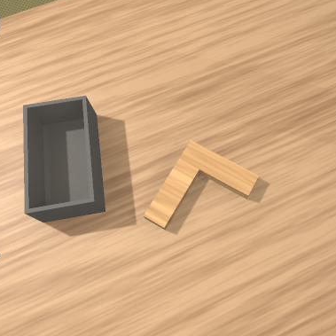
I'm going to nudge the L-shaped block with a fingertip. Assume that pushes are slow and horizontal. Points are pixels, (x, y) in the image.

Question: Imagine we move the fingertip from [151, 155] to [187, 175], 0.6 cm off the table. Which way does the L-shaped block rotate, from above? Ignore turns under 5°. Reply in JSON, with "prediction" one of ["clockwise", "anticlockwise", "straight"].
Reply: {"prediction": "straight"}
